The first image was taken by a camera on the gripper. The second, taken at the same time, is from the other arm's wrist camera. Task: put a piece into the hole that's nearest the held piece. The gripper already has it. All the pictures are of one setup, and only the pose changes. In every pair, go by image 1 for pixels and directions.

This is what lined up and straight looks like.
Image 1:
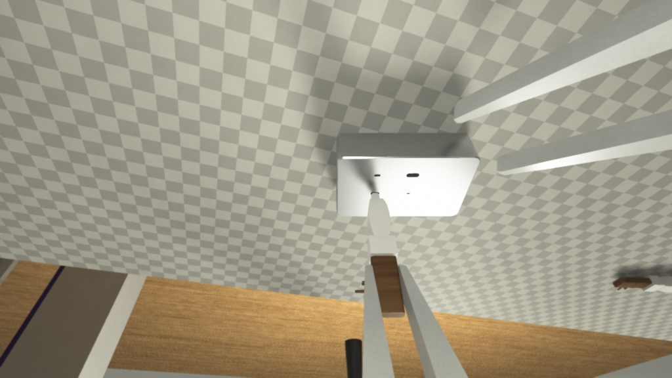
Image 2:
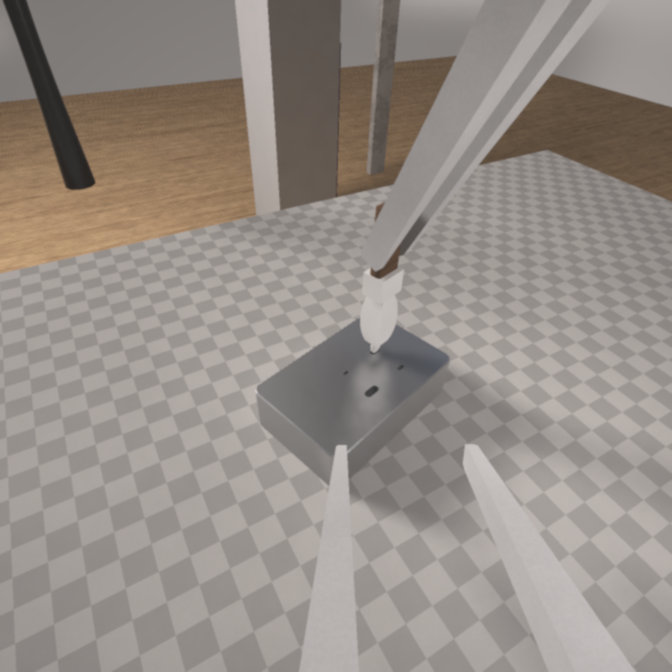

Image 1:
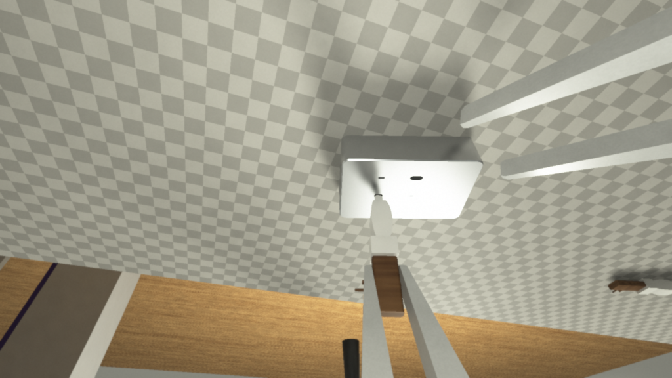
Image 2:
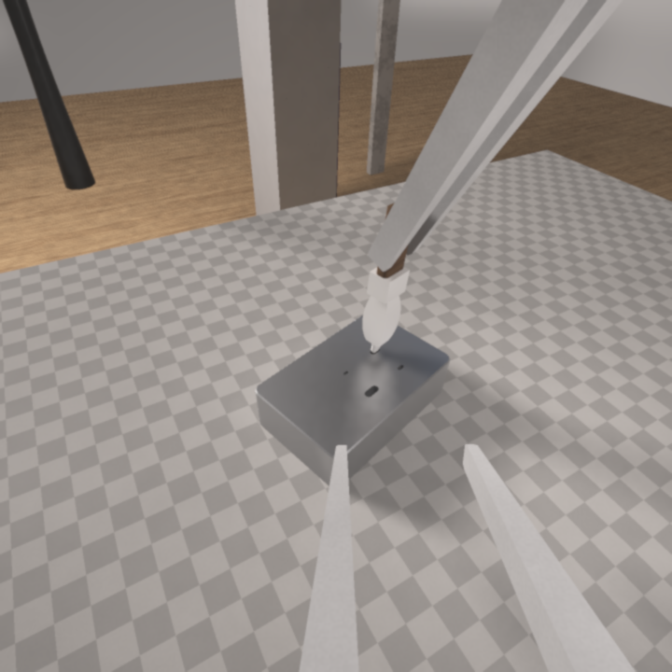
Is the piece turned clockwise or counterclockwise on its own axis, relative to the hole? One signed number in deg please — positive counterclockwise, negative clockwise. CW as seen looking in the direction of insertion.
1
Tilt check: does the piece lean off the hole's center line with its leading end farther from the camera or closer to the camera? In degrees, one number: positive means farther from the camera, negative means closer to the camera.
3
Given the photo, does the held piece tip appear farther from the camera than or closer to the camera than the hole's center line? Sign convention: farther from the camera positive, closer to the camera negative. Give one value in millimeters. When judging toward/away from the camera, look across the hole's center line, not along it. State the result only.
0.0
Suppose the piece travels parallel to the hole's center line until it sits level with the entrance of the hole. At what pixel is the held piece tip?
[378, 195]
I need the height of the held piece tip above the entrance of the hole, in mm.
0.2

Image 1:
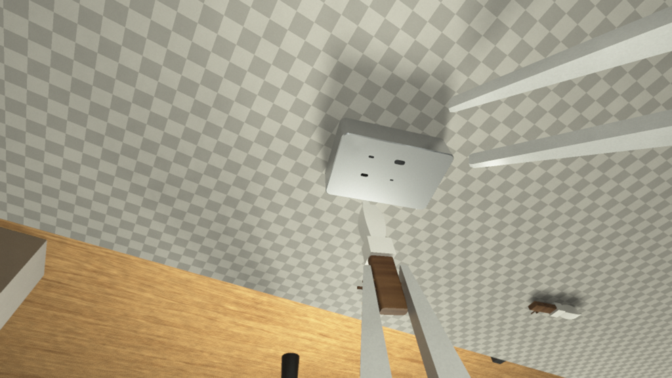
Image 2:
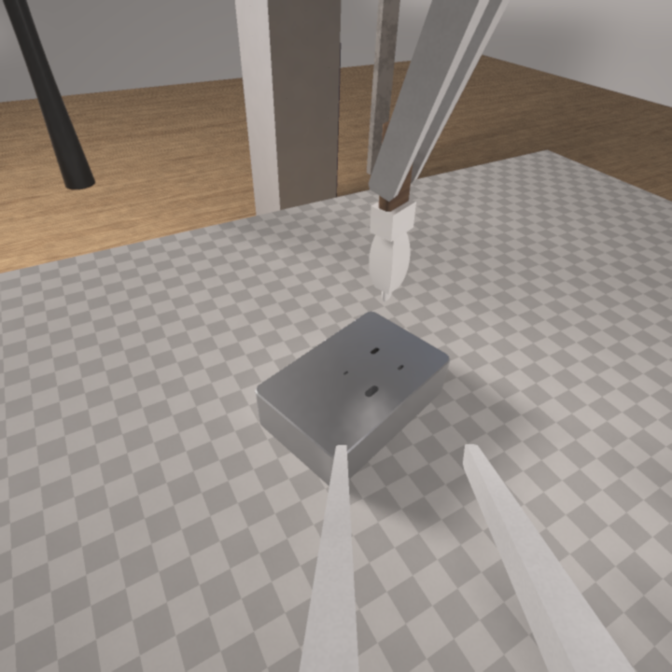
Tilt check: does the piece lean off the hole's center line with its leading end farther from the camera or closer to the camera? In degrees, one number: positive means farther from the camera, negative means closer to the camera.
-1
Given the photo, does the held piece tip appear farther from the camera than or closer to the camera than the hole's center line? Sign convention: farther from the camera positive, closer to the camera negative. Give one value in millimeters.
-1.6
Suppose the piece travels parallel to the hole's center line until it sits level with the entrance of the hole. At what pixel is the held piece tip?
[360, 173]
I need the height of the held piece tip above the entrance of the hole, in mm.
25.1

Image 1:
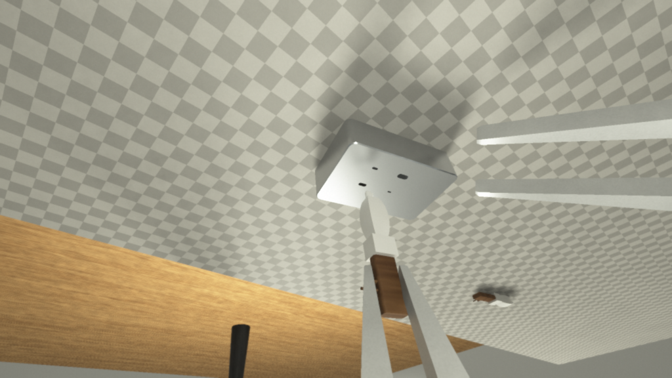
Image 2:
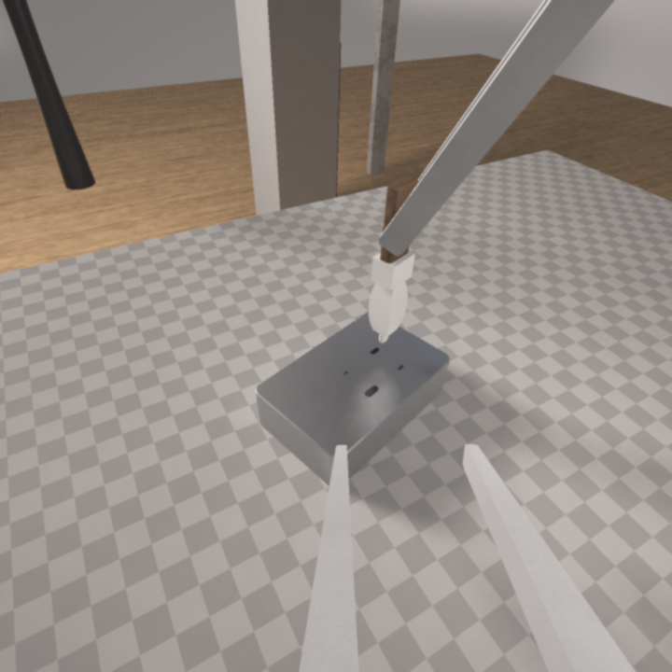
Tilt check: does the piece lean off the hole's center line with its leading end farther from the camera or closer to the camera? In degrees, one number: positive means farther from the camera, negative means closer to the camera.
0
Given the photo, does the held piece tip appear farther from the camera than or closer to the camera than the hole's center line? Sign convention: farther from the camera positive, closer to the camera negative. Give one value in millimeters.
-2.7
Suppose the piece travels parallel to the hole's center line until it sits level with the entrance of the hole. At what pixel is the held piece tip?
[366, 180]
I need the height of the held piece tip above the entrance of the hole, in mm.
8.0
